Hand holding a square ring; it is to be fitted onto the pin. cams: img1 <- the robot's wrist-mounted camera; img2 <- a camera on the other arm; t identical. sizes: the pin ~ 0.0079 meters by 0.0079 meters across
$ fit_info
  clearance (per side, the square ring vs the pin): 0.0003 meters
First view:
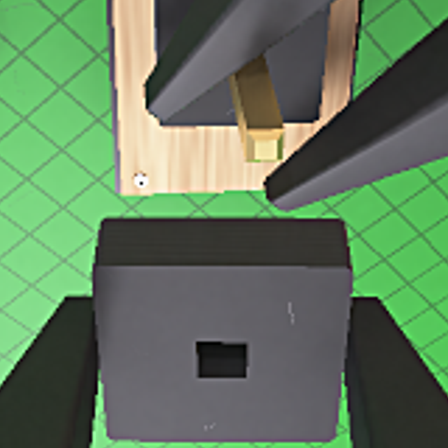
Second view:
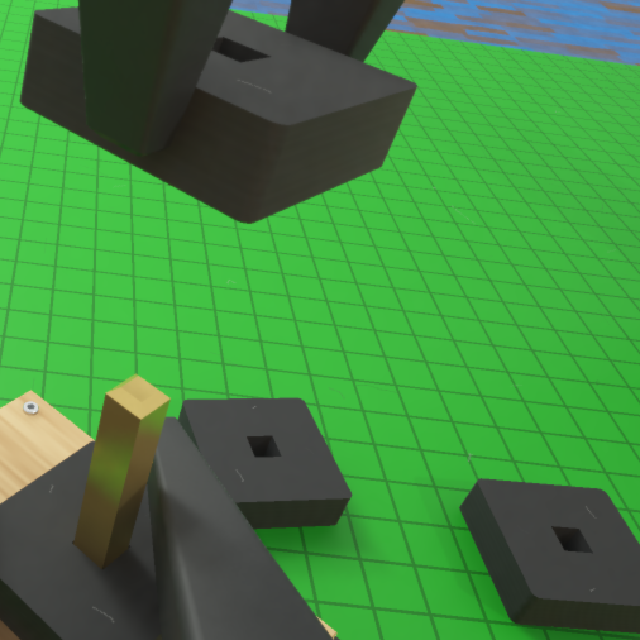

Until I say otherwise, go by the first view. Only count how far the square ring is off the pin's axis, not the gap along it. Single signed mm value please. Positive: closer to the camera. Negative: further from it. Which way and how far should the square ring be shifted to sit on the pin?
4.8

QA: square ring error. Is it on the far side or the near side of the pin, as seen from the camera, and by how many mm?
Far side, 4.8 mm

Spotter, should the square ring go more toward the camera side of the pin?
Yes

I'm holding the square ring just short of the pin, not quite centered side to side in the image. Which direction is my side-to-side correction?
Rightward.

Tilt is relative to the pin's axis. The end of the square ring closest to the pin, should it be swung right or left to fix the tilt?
It should be swung left.
